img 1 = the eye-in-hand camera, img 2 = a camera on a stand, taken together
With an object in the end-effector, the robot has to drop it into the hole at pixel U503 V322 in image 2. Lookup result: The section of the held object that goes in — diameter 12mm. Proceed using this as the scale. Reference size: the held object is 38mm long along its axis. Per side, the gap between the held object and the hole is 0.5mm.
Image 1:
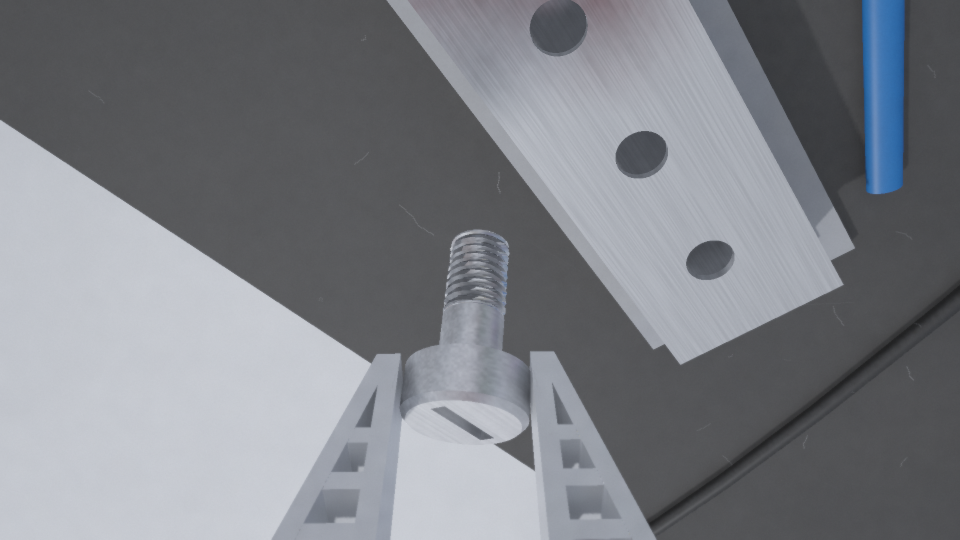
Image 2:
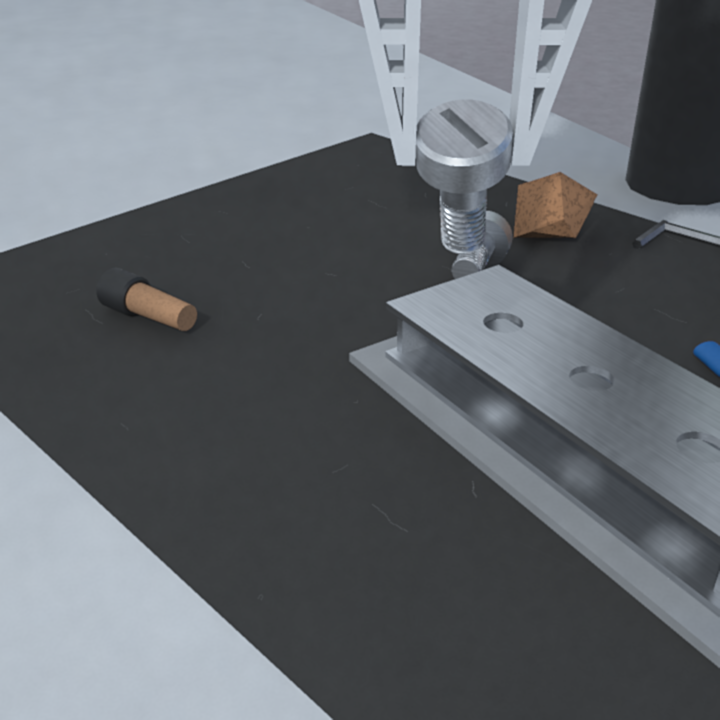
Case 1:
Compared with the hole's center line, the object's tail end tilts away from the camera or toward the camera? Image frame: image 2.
toward
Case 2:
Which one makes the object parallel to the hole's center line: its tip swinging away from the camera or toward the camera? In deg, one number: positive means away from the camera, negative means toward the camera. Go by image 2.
-23
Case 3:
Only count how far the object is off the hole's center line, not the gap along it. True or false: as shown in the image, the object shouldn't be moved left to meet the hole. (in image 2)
True
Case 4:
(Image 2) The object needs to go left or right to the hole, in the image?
Right
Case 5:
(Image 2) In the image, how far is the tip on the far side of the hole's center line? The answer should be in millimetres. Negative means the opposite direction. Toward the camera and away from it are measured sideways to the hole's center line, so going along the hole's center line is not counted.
-32
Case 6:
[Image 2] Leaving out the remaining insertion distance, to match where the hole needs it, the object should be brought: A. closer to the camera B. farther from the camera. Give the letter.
B
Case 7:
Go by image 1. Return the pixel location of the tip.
(480, 245)
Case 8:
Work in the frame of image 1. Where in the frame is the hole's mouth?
(558, 27)
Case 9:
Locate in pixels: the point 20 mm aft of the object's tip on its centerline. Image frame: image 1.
(472, 333)
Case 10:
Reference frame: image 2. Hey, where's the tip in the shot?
(463, 238)
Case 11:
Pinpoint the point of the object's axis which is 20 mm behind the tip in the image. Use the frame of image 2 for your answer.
(463, 184)
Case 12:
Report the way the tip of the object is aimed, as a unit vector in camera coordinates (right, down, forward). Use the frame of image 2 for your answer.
[0.10, 0.56, 0.82]
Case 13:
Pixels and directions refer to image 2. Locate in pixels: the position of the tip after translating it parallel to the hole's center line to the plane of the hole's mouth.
(453, 373)
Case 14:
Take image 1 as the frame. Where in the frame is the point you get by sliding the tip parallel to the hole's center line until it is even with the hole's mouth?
(479, 150)
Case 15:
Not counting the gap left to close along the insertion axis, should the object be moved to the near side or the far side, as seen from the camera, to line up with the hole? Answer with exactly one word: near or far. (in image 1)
near
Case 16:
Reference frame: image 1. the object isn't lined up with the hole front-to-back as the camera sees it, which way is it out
back, away from the camera
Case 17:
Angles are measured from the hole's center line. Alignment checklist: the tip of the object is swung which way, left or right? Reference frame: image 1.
right
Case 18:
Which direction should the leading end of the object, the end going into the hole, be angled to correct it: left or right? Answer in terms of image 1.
left
